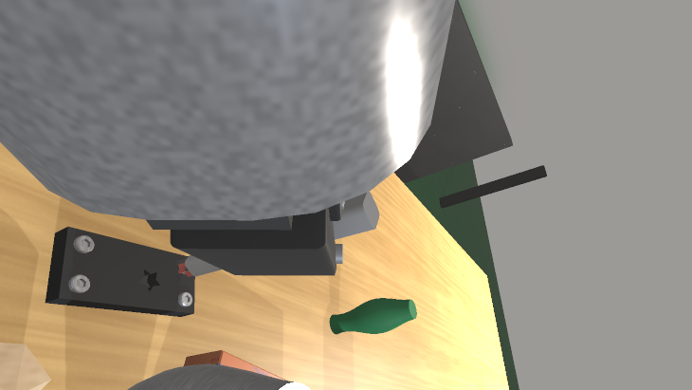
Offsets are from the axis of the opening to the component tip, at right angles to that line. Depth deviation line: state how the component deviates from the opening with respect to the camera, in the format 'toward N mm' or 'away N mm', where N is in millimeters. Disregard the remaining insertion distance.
toward 4.1 mm
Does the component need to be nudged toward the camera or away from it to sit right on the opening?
Away from it
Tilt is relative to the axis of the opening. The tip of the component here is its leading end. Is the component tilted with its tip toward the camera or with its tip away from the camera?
It's tilted 3° with its tip toward the camera.
